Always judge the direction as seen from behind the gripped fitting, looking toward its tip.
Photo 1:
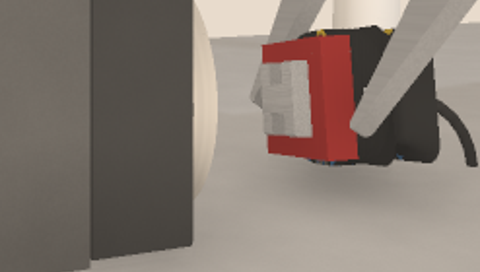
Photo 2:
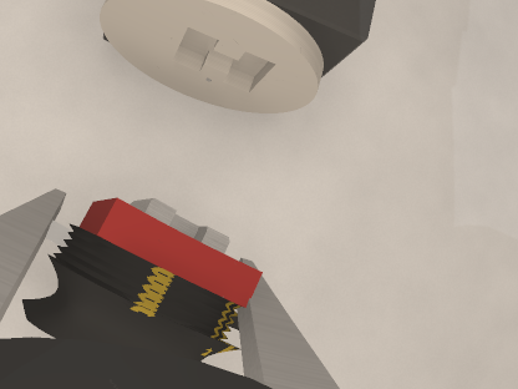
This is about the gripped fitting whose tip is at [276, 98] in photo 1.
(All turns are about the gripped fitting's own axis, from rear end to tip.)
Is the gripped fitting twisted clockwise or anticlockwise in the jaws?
clockwise
